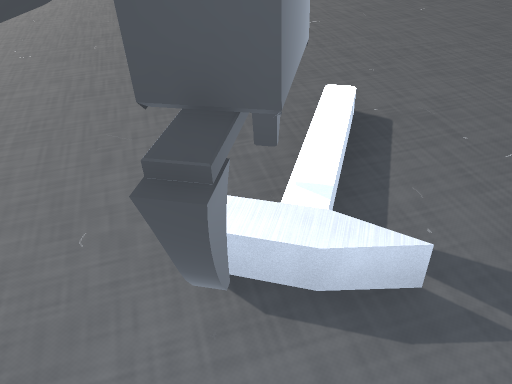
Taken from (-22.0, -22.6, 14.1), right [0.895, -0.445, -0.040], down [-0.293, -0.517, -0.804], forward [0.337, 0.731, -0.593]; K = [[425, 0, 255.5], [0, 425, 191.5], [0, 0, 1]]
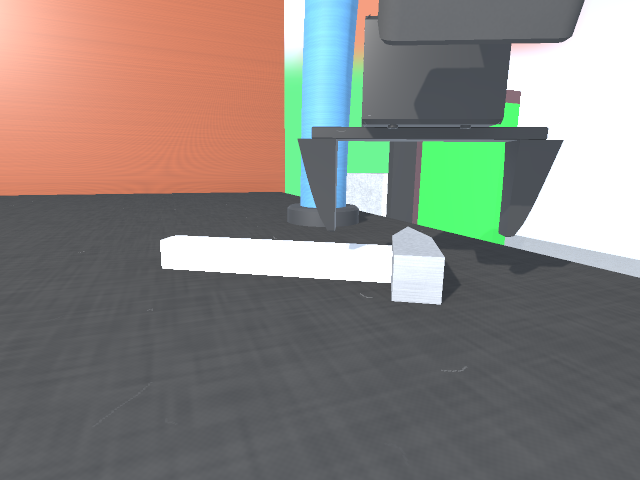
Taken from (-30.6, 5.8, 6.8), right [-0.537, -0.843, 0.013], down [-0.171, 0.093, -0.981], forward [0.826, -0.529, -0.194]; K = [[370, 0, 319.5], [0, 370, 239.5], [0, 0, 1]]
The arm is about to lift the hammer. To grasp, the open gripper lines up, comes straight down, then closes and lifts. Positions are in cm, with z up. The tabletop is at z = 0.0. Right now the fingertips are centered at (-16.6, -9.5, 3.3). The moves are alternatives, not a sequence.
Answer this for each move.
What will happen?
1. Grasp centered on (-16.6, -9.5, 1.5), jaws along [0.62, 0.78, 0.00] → It's held firmly, and lifts cleanly.
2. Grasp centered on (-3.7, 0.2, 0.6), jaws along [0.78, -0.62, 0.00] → It swings in the fingers, since they grip too far from its center of mass.
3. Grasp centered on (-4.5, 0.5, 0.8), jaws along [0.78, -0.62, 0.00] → It swings in the fingers, since they grip too far from its center of mass.
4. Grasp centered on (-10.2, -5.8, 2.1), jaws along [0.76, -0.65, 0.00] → The fingers miss it, and close on air.
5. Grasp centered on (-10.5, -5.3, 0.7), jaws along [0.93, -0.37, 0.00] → It swings in the fingers, since they grip too far from its center of mass.
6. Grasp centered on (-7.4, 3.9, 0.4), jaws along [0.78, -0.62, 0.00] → A finger hits the hammer on the way in.
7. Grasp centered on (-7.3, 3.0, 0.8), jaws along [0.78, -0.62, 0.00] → A finger hits the hammer on the way in.
